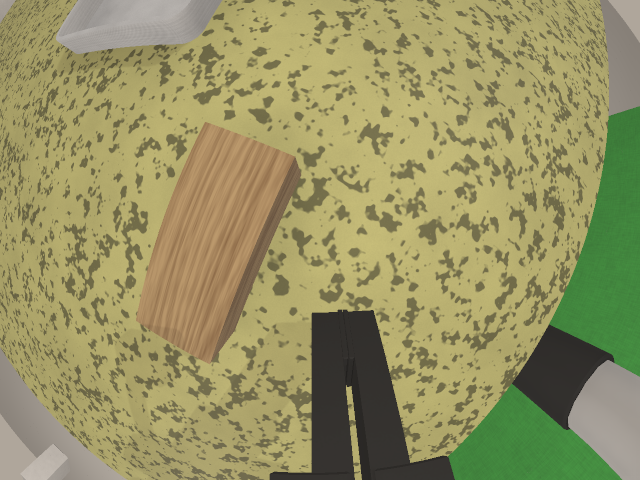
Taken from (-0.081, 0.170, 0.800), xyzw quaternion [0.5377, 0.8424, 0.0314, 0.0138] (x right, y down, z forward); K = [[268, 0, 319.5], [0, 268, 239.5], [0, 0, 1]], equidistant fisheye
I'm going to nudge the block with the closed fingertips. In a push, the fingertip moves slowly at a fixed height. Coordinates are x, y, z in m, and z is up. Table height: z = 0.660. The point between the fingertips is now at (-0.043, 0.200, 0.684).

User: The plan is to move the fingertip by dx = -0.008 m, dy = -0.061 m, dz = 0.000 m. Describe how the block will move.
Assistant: It slides along with almost no turn.

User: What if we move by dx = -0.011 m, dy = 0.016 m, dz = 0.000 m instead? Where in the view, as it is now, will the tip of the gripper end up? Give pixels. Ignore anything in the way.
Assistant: (382, 316)

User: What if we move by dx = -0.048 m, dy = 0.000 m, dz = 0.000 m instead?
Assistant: (387, 230)

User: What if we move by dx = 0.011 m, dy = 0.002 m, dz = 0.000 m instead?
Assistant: (335, 346)

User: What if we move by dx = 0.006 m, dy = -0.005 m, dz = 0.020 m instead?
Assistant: (327, 352)

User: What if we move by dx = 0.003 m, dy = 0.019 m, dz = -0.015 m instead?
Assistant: (368, 332)

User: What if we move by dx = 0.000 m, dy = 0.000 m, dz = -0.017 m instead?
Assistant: (339, 312)

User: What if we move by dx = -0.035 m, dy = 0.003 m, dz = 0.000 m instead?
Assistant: (381, 260)
